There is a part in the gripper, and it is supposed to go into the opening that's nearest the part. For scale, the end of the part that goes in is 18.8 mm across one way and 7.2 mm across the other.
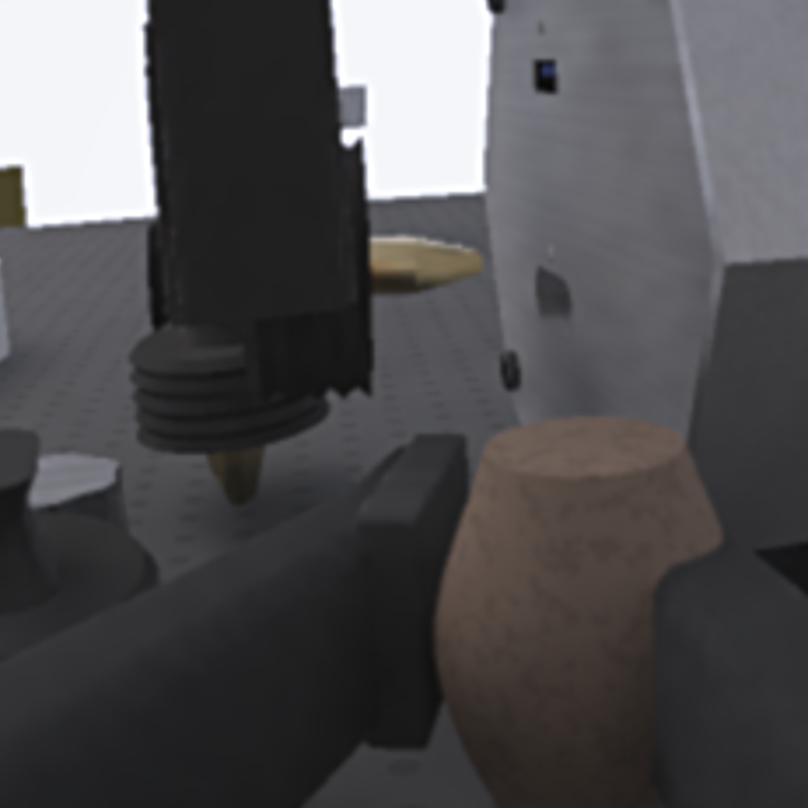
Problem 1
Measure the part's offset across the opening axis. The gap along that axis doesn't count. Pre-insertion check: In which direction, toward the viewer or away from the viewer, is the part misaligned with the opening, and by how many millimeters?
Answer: Toward the viewer, 5.0 mm

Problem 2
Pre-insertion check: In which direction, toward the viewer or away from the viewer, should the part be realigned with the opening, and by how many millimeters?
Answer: Away from the viewer, 5.0 mm

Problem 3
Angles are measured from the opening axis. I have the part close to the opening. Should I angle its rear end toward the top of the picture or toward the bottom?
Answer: Bottom

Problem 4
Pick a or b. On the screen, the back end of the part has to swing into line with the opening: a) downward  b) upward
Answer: a

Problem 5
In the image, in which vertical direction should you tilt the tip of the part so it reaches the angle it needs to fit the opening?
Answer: Up

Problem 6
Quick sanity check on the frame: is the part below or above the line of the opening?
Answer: Above

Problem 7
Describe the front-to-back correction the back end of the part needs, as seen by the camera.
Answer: Leaning toward the camera

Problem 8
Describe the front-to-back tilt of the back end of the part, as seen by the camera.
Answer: Leaning away from the camera
